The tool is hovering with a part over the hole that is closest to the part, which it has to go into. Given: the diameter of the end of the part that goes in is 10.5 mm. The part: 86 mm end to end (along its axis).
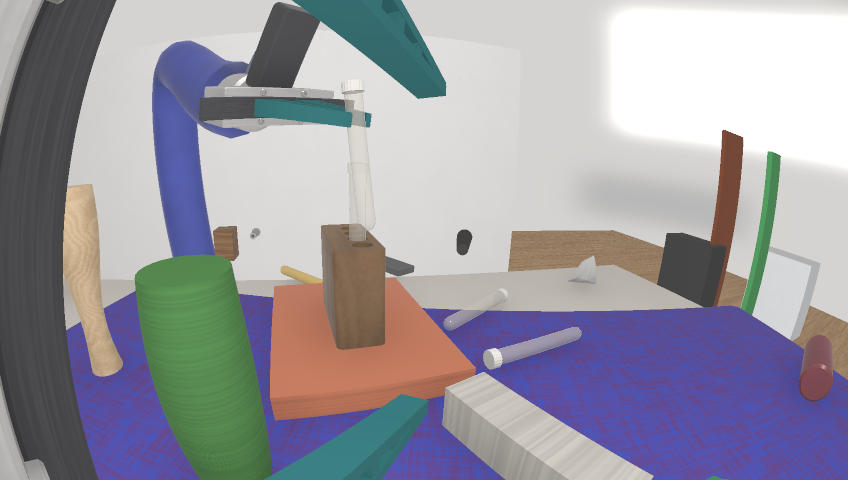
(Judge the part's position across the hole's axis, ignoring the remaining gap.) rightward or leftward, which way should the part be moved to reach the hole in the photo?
leftward
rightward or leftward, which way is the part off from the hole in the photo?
rightward
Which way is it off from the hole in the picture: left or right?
Right
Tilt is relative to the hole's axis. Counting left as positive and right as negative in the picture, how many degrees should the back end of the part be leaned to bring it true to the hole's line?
-7°
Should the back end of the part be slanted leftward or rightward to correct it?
It should be slanted rightward.
